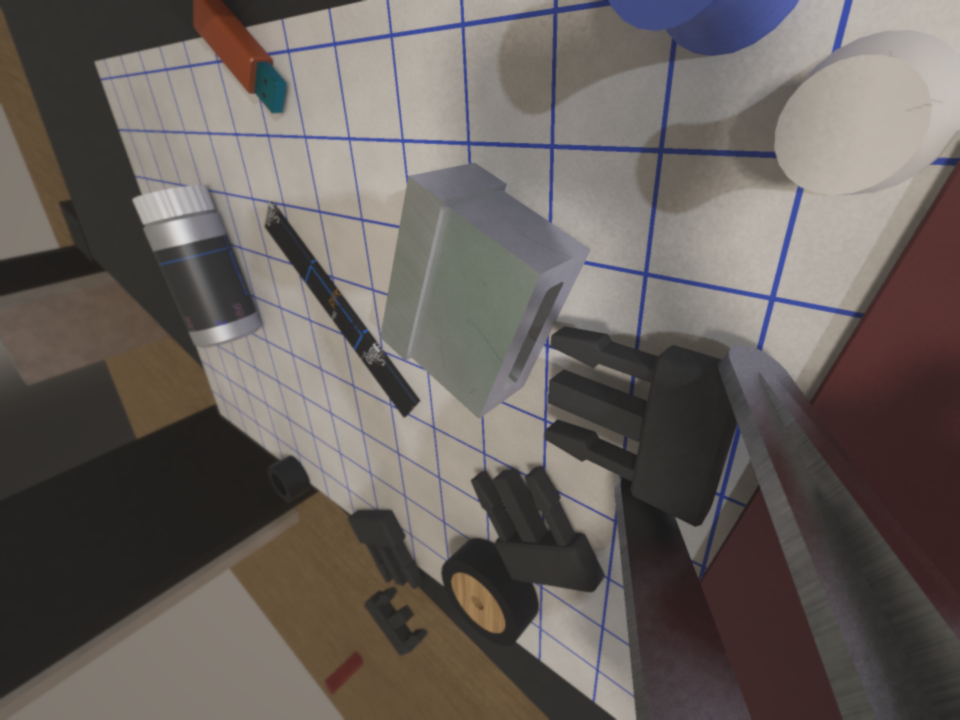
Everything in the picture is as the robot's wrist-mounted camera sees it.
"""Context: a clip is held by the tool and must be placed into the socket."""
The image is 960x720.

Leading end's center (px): x=554, y=385
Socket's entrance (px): x=530, y=341
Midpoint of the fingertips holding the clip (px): x=682, y=422
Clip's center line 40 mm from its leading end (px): x=706, y=447
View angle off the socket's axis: 73°
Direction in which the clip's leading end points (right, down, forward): [-0.77, -0.32, 0.56]
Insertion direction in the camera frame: [-0.71, -0.61, 0.35]
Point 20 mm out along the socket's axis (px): x=589, y=387
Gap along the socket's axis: 12 mm
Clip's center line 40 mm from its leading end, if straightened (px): x=681, y=490
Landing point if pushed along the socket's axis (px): x=521, y=358
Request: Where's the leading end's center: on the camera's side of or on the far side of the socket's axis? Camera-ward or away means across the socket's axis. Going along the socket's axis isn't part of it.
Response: Far side
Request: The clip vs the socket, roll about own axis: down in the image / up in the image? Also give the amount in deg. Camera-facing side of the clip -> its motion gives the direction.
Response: 0°
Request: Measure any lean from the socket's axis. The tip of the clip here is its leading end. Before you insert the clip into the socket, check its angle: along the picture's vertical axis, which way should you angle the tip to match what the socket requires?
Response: Up
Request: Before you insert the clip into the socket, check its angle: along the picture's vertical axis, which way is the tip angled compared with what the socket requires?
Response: Down
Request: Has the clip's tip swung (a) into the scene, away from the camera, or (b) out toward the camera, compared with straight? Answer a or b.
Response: a
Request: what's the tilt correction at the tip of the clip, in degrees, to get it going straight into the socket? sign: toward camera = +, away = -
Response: +14°
